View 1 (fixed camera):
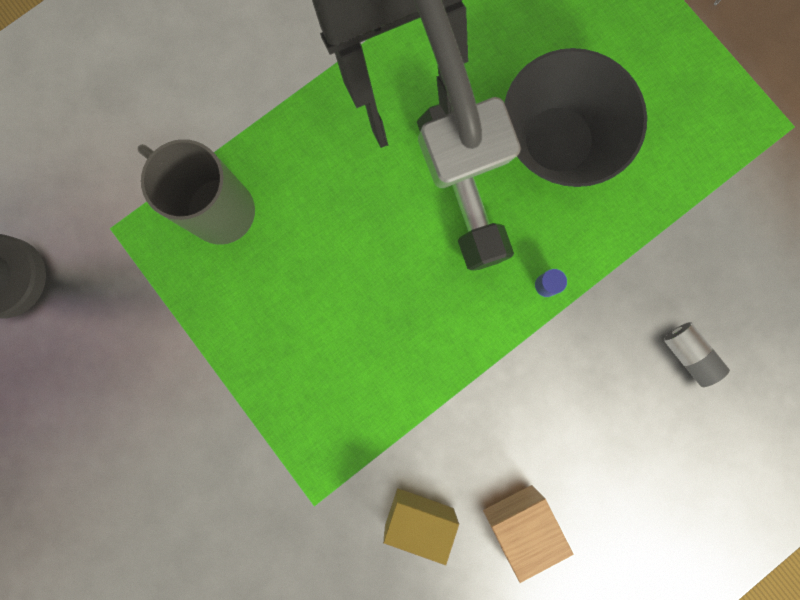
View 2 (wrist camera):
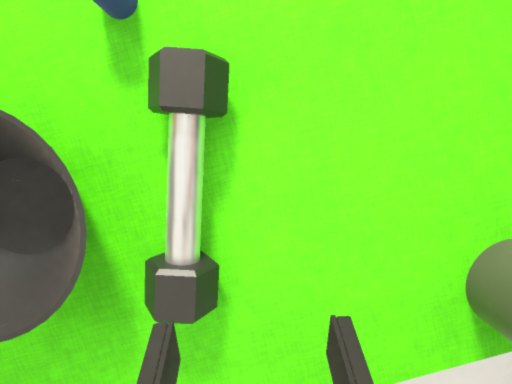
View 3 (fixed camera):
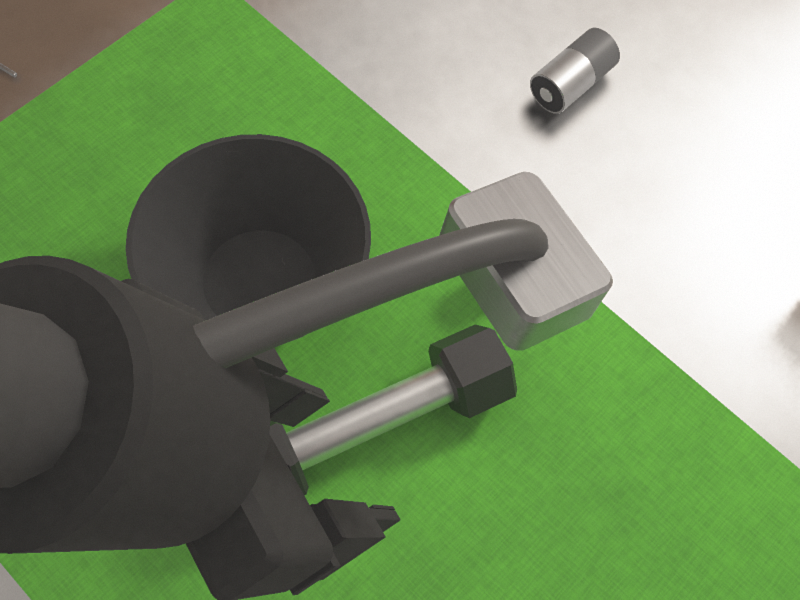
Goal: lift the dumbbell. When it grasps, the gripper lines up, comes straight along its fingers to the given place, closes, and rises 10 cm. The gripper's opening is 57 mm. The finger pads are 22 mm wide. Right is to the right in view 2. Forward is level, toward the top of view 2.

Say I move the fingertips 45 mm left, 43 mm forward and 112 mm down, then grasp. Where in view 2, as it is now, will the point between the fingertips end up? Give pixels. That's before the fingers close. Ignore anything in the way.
(183, 186)

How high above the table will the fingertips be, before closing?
25 mm

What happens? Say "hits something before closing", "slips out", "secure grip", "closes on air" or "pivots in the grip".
secure grip
